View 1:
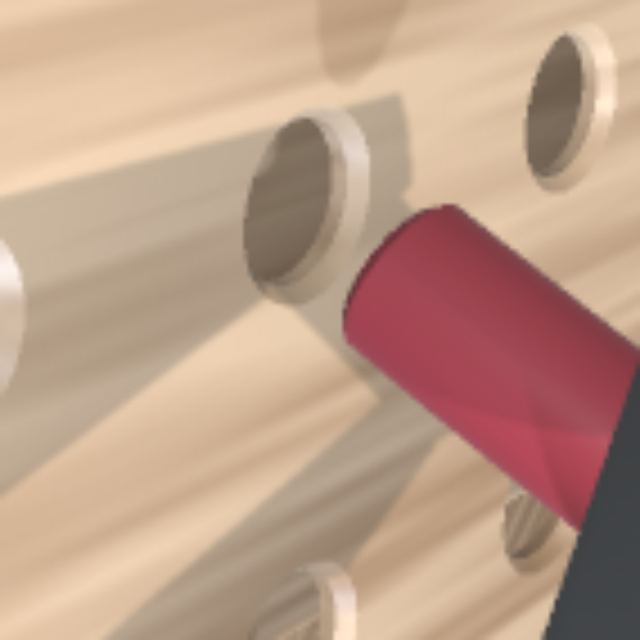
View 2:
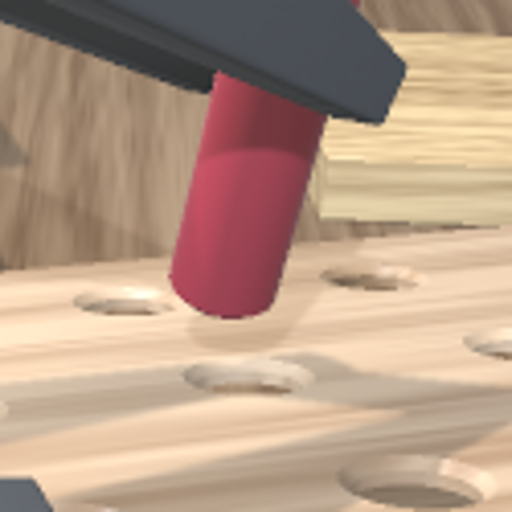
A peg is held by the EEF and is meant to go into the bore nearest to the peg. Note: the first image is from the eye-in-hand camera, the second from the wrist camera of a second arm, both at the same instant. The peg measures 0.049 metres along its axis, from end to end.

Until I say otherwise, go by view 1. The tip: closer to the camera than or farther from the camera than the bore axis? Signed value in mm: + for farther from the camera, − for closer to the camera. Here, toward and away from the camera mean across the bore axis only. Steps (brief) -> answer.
View 1: tip at [394, 267], bore at [309, 205]
View 2: tip at [220, 290], bore at [248, 376]
Let g be the gap along the axis, d the offset away from view 1's camera, and s the offset downward in view 1
s ≈ 2.3 mm
In view 1 it looks 6.2 mm out along the axis: 0.82 g + 0.58 d - 0.01 s = 6.2
In view 2 it looks -3.1 mm across the axis (right is positive): 1.0 d + 0.05 s = -3.1
Solving: g = 9.9 mm, d = -3.2 mm
Answer: -3.2
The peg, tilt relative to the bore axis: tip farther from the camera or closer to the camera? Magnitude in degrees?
Closer, 11°
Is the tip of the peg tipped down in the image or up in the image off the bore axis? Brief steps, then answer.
Tip at [394, 267]
10 mm back along its center line: [512, 363]
If it were straight, that would be at [526, 305]
The difference has a component of 60.4 px down in the image
At about 16.22 px/mm, that's 60.4 / 16.22 = 3.7 mm
Its back end leans asin(3.7 / 10) = 22° that way, so its tip points up in the image
Answer: Up
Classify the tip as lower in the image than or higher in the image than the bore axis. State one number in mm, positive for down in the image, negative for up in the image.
2.3
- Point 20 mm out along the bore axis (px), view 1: [562, 276]
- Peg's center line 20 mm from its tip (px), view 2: [264, 126]
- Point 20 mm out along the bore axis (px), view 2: [253, 189]
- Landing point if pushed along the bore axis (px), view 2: [219, 382]
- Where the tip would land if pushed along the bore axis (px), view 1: [273, 232]
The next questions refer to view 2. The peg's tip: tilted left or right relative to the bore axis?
Left
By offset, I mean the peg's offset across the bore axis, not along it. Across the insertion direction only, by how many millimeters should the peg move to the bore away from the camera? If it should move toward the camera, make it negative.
+2.5 mm
